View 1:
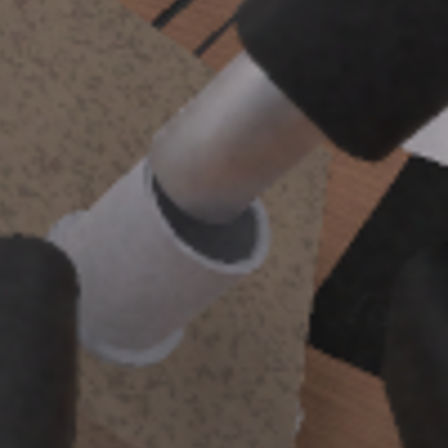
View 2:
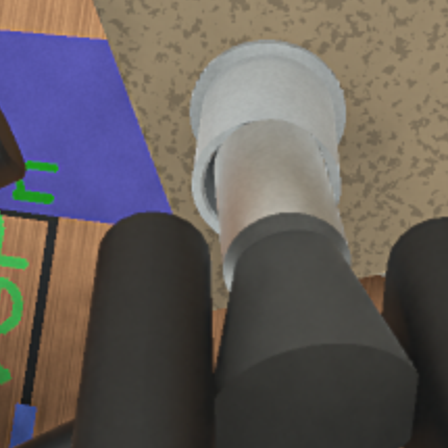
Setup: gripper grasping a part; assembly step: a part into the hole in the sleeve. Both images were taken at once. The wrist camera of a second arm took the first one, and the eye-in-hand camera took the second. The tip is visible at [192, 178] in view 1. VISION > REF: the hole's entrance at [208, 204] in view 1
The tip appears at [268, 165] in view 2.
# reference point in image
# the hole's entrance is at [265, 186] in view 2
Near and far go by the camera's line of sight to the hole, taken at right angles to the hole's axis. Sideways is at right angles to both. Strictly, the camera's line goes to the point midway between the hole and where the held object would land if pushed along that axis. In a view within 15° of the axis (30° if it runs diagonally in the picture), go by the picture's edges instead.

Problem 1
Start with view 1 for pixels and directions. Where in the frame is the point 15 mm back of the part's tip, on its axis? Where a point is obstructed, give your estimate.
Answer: [263, 113]
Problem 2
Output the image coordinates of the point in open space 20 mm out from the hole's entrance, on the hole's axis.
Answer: [300, 123]
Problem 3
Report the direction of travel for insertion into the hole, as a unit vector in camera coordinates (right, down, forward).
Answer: [-0.54, 0.59, 0.59]
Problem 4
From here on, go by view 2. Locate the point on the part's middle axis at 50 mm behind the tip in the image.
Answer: [313, 405]
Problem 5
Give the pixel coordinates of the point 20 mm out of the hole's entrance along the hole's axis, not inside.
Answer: [264, 265]
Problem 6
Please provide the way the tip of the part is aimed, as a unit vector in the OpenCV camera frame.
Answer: [-0.02, -0.39, 0.92]
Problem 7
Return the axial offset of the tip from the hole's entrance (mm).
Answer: 1 mm
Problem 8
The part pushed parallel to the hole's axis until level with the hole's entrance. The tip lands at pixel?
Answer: [268, 162]
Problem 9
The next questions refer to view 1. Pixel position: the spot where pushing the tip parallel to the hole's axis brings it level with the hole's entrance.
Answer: [188, 182]
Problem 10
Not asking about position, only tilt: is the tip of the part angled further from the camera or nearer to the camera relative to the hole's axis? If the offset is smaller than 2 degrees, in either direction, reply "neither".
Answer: Nearer
